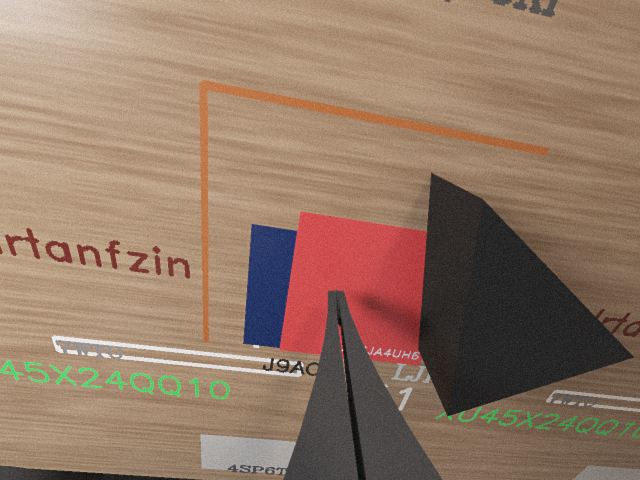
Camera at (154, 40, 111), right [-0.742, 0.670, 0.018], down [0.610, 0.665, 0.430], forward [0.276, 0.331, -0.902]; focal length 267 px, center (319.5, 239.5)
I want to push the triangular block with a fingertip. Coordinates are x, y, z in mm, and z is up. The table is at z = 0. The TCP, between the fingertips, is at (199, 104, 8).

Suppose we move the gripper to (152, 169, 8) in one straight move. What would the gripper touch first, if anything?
The triangular block
